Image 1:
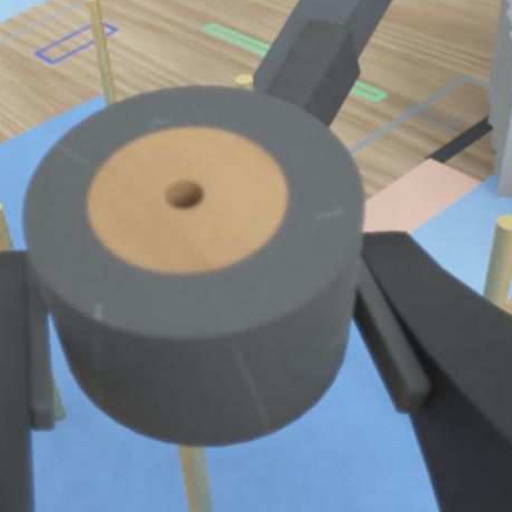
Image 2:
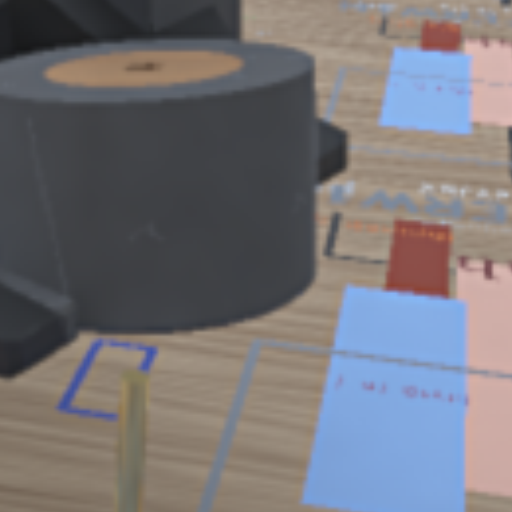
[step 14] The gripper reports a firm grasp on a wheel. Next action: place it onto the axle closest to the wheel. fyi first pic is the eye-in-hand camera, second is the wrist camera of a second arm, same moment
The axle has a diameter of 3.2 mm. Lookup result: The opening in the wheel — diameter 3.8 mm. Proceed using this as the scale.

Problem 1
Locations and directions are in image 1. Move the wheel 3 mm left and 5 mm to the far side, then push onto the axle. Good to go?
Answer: Not yet. That move goes the wrong way. Swing the wheel's tail end 8° to the far side, pivoting on its lower end. Shift the wheel 3 mm left and 5 mm to the near side. Then guide it straight on.
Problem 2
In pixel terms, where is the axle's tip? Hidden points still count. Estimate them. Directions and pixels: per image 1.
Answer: x=187, y=425
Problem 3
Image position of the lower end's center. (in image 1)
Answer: x=198, y=318
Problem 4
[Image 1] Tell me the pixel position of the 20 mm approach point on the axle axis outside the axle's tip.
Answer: x=170, y=315
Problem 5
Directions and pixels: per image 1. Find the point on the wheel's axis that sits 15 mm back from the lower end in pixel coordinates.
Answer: x=189, y=236
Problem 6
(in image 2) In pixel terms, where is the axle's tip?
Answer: x=135, y=376
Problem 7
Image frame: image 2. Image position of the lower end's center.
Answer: x=153, y=281
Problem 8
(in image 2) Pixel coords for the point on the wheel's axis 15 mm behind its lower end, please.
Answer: x=146, y=133
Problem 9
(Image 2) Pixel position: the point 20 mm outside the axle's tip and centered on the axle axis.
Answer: x=145, y=201
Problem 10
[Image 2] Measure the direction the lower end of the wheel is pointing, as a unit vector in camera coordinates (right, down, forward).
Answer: [0.06, 0.94, 0.33]
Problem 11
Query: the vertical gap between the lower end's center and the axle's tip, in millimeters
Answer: 14 mm
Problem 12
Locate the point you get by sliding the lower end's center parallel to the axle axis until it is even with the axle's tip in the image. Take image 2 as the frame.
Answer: x=146, y=402
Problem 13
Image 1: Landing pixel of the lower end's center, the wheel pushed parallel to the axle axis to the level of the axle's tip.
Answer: x=207, y=391
